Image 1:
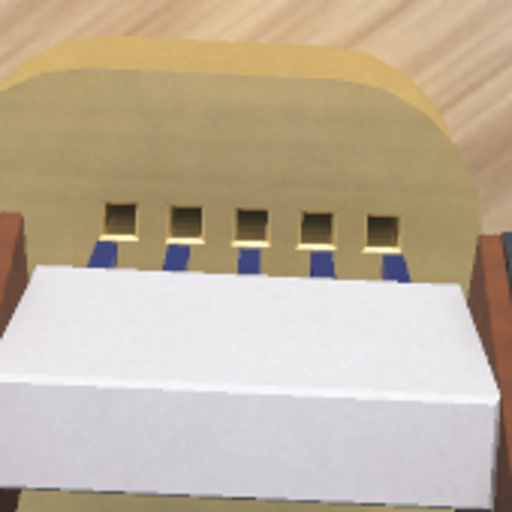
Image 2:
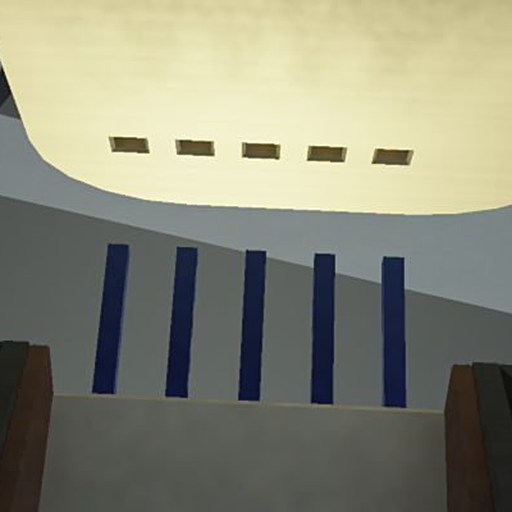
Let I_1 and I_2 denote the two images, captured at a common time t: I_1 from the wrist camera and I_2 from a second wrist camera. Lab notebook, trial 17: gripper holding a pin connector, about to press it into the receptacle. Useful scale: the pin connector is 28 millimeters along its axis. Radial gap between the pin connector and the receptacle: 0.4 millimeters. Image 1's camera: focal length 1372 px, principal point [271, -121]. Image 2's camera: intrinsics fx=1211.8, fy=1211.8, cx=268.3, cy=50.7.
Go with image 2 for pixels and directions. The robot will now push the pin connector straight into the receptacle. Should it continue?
Yes. It's lined up and straight, so push it straight in.
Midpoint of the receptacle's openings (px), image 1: [251, 227]
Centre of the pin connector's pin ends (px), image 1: [249, 258]
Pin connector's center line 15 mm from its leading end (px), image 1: [245, 344]
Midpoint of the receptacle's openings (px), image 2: [260, 151]
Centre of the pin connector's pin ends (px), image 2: [256, 253]
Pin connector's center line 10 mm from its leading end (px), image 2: [249, 389]
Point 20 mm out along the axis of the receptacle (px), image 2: [248, 415]
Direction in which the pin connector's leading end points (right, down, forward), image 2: [0.04, -0.88, 0.48]
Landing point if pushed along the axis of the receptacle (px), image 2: [260, 153]
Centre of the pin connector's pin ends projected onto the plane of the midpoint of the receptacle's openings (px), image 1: [251, 222]
